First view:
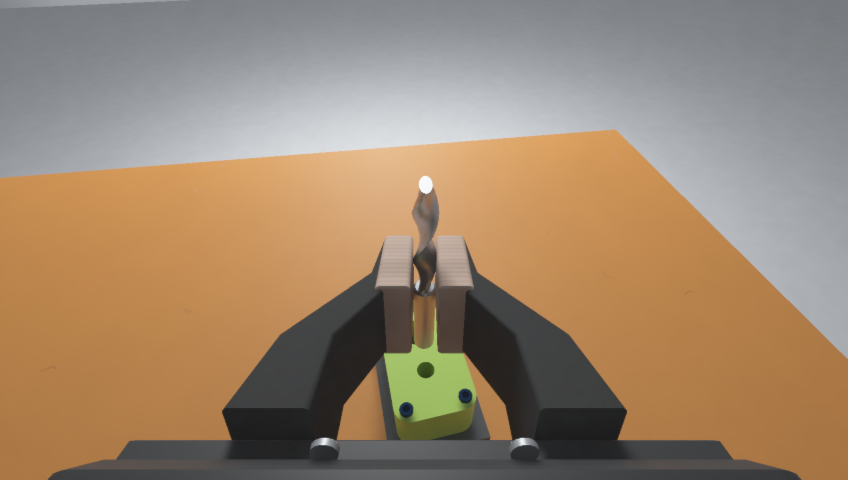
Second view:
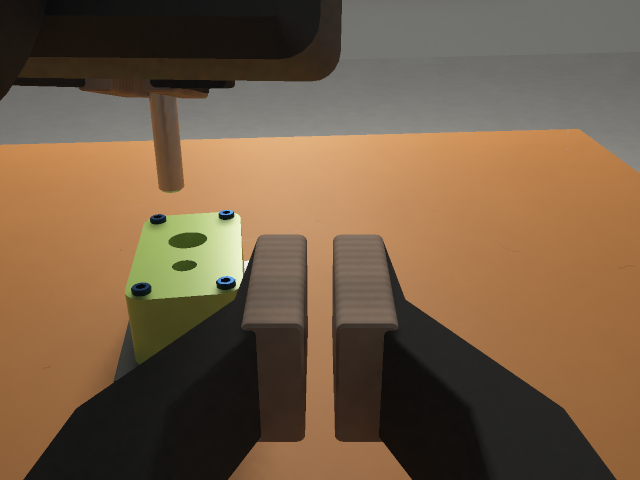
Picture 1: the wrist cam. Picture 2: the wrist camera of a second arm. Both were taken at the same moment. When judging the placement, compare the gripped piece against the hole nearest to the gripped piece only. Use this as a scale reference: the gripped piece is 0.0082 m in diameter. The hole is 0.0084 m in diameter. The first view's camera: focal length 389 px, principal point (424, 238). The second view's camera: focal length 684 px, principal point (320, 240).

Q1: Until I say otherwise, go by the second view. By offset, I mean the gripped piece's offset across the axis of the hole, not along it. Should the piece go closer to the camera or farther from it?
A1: Farther
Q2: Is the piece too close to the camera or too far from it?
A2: Too close
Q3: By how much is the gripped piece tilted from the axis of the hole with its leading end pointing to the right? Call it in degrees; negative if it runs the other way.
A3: -1
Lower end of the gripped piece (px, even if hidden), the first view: (424, 341)
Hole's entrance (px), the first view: (425, 369)
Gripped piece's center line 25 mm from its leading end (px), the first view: (424, 305)
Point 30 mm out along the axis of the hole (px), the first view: (425, 334)
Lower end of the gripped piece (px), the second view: (171, 189)
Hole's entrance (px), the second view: (184, 265)
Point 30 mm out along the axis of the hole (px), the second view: (174, 183)
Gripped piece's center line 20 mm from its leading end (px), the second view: (165, 129)
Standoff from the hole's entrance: 29 mm
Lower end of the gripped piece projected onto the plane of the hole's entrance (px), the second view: (181, 268)
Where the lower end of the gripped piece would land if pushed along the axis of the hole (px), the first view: (424, 374)
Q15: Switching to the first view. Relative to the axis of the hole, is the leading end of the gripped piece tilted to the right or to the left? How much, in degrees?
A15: 1° left
